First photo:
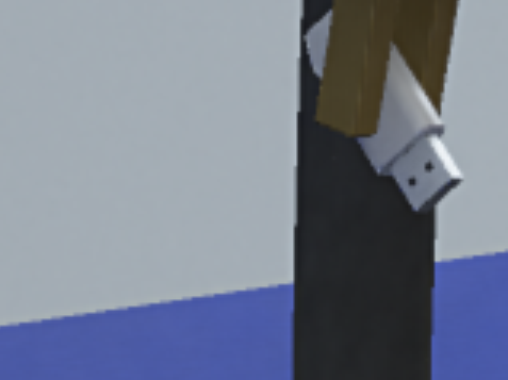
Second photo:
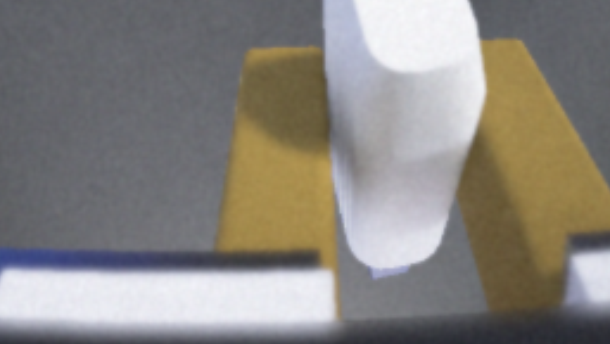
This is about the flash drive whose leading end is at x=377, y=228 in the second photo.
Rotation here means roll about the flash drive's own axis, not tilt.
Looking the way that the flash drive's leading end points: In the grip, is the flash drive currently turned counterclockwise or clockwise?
counterclockwise
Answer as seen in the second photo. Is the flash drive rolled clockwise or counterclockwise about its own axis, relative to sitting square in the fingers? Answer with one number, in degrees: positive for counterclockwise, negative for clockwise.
9.9
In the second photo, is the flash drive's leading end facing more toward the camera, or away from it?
away
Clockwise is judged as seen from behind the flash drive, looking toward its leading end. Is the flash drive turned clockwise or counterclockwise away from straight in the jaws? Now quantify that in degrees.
counterclockwise, 9.9 degrees
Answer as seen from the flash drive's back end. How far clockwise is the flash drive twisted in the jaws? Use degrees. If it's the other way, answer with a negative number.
-9.9
